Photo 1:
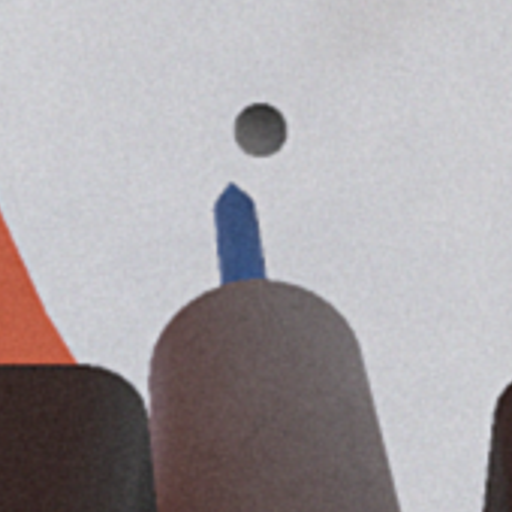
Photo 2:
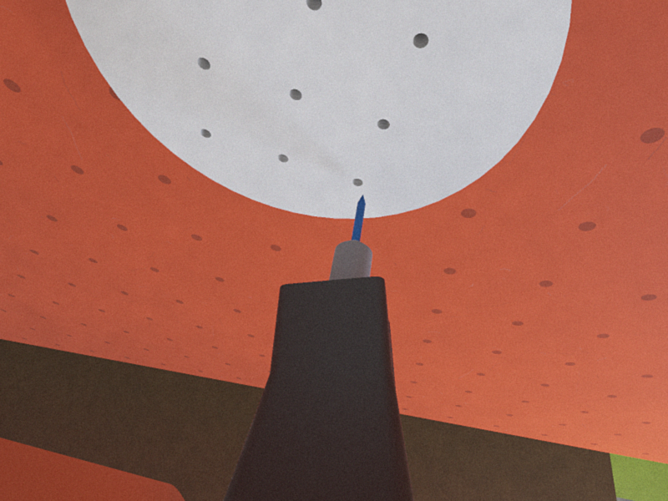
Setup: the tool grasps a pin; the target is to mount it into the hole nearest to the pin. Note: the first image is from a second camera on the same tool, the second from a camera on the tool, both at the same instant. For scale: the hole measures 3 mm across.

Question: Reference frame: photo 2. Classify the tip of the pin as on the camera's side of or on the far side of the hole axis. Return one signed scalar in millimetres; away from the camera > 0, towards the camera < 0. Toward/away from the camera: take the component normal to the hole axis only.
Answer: 1.0

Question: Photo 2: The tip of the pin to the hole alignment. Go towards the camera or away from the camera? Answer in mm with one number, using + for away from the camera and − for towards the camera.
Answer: -1.0

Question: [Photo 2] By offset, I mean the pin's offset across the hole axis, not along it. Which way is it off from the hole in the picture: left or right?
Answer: Right

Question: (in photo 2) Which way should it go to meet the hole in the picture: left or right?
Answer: Left

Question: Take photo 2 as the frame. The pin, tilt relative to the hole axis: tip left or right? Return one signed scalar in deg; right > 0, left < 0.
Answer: -2

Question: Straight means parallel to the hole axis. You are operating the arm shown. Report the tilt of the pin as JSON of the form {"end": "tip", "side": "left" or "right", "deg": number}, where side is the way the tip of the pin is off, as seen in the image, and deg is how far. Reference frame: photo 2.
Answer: {"end": "tip", "side": "left", "deg": 2}

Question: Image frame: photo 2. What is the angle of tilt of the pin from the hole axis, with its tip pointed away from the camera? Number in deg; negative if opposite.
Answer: 6

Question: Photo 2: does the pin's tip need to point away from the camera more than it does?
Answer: no
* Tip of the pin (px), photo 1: [231, 184]
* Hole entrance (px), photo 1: [260, 130]
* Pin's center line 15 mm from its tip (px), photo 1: [248, 316]
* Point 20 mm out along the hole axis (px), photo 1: [247, 276]
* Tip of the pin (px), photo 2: [362, 195]
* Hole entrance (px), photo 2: [357, 182]
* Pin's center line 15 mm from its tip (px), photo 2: [356, 235]
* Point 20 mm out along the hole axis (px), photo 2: [344, 240]
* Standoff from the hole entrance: 3.3 mm
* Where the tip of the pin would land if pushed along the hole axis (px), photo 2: [364, 186]
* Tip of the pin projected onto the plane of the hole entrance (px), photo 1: [233, 164]
